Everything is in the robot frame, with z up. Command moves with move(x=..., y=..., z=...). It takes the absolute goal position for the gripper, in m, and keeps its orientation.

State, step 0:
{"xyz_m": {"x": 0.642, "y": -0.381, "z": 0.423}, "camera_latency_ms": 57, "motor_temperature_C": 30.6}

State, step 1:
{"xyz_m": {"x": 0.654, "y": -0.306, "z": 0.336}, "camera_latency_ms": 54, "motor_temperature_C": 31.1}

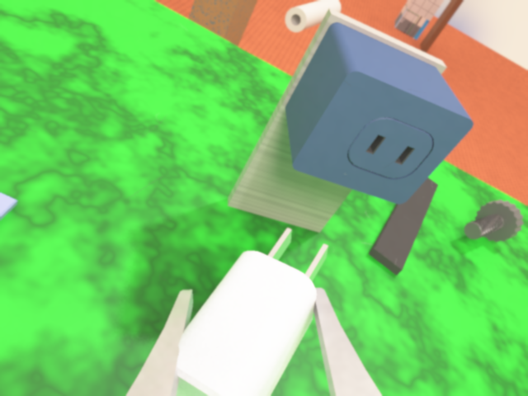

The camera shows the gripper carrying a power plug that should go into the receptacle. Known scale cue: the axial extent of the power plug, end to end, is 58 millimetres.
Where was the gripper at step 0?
{"x": 0.642, "y": -0.381, "z": 0.423}
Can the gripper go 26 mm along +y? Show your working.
Now at {"x": 0.654, "y": -0.306, "z": 0.336}
Move by {"x": 0.000, "y": 0.026, "z": 0.000}
x: 0.654 + 0.000 = 0.654
y: -0.306 + 0.026 = -0.280
z: 0.336 + 0.000 = 0.336
So: move(x=0.654, y=-0.280, z=0.336)
